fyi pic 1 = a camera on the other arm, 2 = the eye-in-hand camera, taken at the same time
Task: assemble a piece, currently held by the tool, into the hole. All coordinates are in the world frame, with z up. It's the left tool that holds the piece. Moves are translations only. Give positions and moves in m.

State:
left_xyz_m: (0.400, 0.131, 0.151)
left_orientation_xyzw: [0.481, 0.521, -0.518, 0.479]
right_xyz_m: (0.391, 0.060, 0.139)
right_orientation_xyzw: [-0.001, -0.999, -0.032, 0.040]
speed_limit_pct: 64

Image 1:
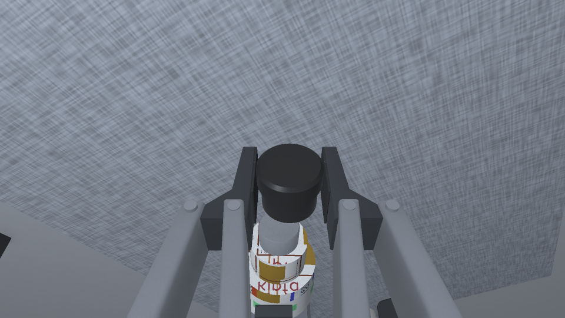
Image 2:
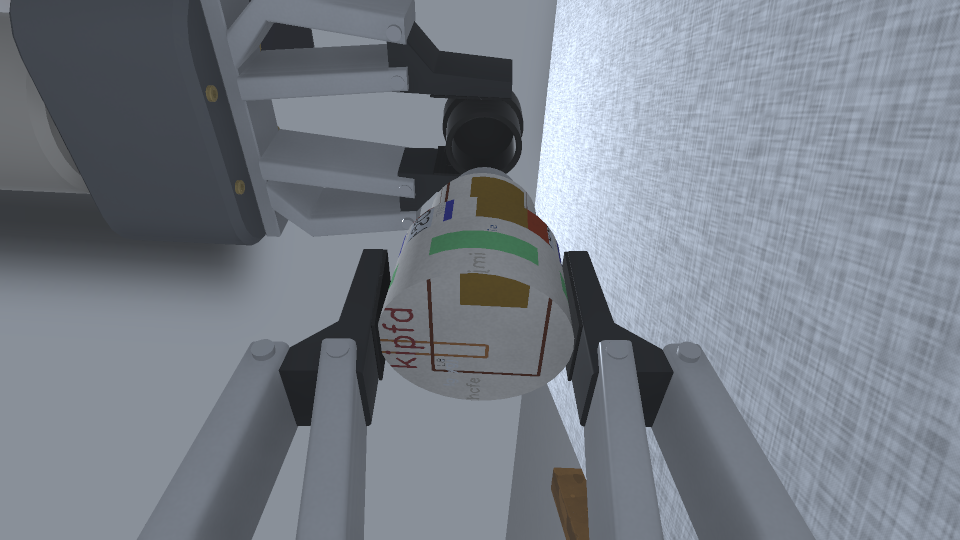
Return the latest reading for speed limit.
64%
